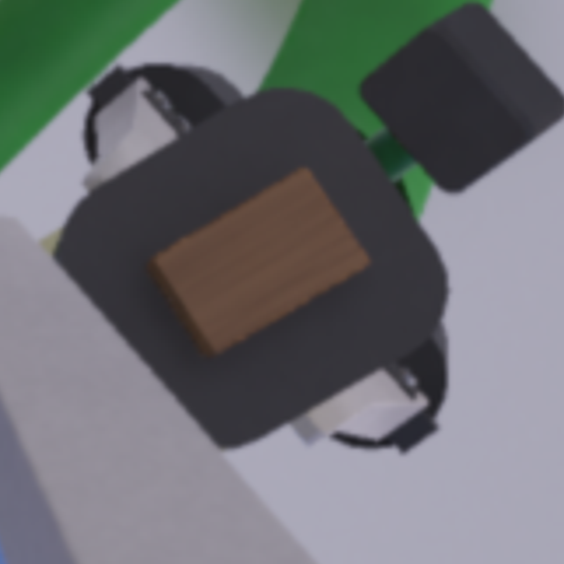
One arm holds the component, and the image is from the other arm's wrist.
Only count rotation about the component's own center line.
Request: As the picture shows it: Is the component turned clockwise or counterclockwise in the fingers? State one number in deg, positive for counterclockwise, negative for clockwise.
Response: -8
